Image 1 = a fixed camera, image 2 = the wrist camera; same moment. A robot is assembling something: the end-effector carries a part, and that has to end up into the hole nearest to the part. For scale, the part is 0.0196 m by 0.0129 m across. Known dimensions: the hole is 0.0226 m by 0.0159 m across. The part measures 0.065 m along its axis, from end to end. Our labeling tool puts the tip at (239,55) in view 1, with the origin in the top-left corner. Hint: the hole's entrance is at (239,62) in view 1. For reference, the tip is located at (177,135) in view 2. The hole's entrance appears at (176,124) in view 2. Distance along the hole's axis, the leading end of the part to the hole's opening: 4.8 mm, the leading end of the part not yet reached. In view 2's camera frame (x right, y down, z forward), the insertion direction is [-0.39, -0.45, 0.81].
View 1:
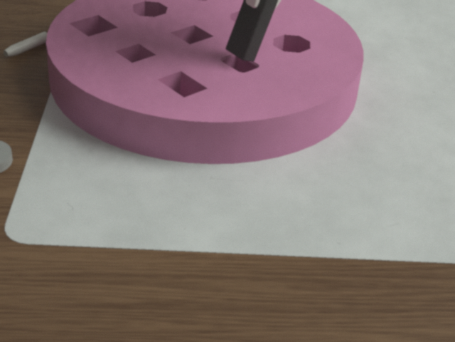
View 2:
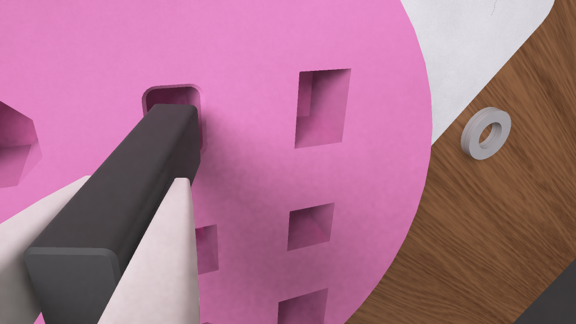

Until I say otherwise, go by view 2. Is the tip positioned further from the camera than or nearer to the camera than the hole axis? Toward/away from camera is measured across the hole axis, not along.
Further
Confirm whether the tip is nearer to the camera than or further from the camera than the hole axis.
Further
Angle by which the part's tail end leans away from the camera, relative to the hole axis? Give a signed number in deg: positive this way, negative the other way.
-7.9
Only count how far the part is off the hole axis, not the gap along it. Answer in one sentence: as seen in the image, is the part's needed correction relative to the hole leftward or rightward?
Its needed correction is rightward.
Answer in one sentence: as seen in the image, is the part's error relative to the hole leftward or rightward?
Its error is leftward.
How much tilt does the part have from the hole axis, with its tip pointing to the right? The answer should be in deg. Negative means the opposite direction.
19.8
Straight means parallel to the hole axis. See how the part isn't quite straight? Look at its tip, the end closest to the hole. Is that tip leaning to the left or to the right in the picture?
Right
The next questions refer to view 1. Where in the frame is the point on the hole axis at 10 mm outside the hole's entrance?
(240,49)
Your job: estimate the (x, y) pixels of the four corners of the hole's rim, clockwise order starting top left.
(220,59), (237,53), (259,66), (242,72)
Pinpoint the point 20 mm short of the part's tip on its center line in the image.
(250,28)
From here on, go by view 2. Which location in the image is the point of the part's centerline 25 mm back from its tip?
(154,174)
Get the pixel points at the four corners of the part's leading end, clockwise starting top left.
(155,105), (195,106), (199,163), (161,162)
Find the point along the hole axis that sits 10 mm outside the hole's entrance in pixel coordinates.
(182,137)
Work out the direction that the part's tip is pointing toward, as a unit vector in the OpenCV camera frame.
[-0.03, -0.44, 0.90]
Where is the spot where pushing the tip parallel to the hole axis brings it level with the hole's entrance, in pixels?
(175,128)
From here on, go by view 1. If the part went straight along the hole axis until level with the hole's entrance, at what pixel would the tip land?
(239,61)
